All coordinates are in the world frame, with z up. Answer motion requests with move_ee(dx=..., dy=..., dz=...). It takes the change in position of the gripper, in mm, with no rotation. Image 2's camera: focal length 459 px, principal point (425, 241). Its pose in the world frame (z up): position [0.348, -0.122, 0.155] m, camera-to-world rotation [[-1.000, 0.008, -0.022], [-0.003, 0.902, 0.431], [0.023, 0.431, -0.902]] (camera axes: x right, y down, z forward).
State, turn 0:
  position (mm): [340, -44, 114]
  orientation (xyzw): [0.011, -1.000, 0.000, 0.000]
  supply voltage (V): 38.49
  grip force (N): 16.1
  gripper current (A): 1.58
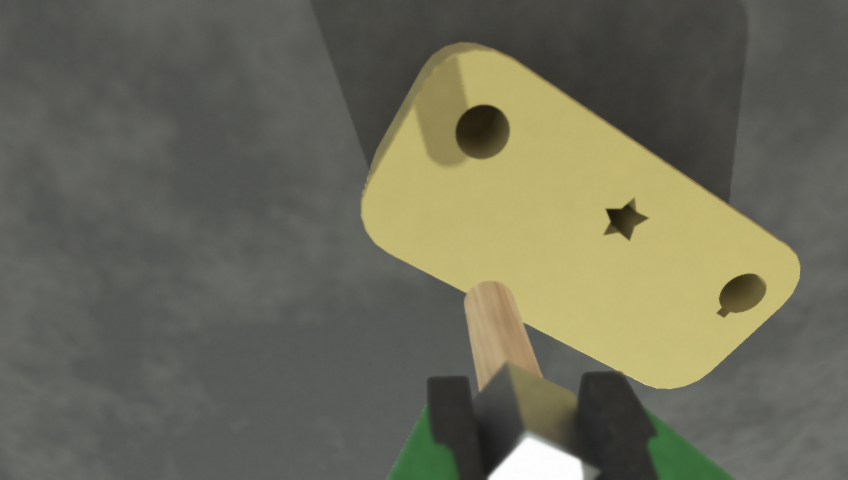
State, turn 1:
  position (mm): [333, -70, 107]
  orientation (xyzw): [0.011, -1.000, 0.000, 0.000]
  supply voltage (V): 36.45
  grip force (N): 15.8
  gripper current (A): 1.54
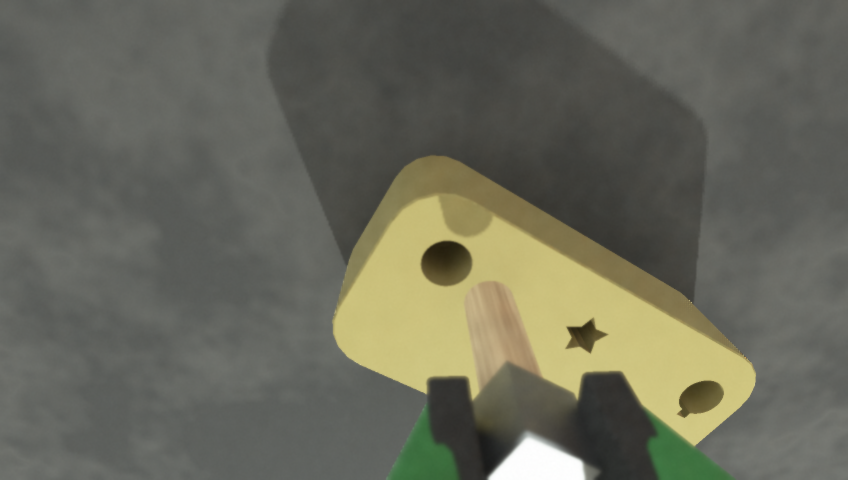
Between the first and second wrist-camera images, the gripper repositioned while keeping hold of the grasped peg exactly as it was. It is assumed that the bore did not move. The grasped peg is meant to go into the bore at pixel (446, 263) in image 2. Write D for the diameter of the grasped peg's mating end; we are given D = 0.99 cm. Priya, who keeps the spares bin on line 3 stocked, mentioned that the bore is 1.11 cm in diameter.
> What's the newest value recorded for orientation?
[0.011, -1.000, 0.000, 0.000]
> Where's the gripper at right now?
[333, -70, 107]
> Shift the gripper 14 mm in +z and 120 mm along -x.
move_ee(dx=-120, dy=0, dz=14)
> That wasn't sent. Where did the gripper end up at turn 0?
[340, -44, 114]
